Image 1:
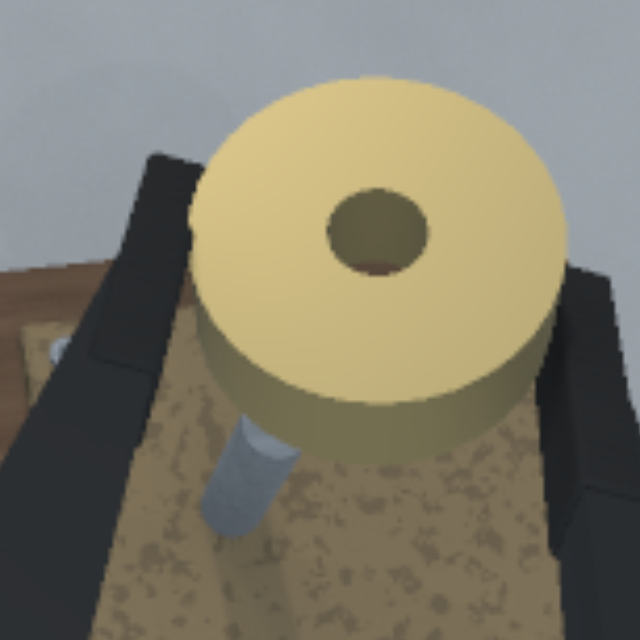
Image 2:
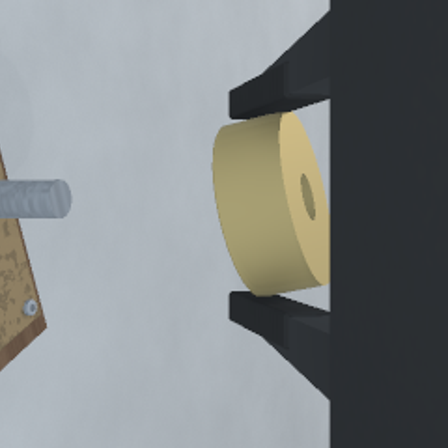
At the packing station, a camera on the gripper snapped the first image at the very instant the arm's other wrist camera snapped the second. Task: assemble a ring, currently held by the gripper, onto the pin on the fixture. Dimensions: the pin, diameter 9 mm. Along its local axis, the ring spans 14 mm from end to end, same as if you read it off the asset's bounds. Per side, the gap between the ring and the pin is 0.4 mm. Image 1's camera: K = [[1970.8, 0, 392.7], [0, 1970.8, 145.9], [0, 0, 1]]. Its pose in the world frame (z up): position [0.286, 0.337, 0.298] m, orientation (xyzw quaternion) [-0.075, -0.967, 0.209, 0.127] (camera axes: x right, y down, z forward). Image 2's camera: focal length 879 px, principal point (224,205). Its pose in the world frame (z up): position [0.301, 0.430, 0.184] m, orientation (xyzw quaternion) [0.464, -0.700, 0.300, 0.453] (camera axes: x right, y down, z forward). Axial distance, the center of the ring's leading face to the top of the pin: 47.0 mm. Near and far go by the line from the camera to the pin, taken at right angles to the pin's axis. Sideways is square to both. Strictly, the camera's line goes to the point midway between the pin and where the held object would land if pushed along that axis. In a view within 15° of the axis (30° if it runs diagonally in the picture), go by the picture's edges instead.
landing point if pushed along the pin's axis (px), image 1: (296,436)
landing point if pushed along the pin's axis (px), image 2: (57,210)
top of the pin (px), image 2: (60,199)
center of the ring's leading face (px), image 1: (374,302)

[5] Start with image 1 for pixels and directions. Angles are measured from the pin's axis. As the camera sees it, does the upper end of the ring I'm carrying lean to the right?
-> No

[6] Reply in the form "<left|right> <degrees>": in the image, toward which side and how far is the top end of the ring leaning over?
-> left 13
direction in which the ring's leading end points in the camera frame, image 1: [-0.03, 0.56, 0.83]
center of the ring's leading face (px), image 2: (244,210)
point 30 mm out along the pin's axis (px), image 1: (322,340)
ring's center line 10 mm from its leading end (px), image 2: (290,200)
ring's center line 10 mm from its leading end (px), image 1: (376,252)
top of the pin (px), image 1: (277,422)
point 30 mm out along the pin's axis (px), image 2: (175,198)
